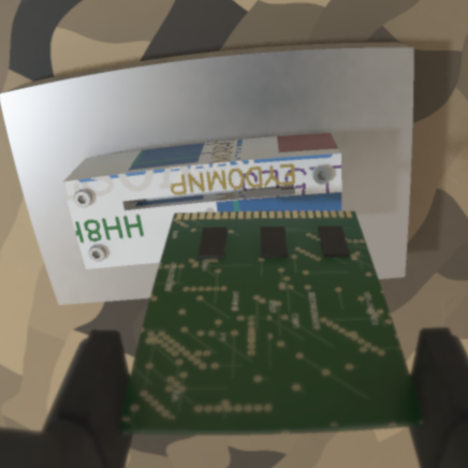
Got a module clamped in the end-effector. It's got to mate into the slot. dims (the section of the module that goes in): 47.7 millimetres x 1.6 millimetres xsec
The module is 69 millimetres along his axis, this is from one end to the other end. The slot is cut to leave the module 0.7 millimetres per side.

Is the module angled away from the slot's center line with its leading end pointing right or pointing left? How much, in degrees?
Left, 1°
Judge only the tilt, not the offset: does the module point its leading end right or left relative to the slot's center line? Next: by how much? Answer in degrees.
Left, 1°
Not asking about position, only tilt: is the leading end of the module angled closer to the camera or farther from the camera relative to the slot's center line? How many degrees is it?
Closer, 4°
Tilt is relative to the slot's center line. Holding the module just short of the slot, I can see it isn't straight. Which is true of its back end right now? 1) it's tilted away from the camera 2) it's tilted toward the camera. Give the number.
1
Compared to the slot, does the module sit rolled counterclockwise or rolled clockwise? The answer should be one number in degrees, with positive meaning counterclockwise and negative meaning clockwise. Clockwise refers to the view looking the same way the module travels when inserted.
-4
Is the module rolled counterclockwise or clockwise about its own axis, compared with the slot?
Clockwise
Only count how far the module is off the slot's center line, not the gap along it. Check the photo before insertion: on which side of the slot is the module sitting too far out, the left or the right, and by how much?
The right, 15.9 mm
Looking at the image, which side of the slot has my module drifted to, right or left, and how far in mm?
Right, 15.9 mm
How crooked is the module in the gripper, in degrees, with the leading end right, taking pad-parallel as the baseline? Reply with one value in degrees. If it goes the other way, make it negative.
-1
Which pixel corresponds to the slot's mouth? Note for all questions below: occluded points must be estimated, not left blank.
[207, 197]
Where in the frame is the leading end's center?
[264, 213]
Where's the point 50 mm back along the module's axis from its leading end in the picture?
[268, 347]
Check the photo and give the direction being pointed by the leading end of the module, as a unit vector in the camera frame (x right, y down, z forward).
[-0.07, -0.58, 0.81]
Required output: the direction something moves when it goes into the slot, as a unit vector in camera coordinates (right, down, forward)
[-0.08, -0.52, 0.85]
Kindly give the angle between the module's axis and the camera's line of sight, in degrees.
28°
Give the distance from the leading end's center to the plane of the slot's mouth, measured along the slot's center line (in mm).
9.4 mm
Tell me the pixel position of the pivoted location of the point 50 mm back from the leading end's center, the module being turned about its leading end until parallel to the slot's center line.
[268, 331]
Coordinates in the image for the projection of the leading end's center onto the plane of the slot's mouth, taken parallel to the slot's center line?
[264, 199]
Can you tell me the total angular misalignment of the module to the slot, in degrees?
4°
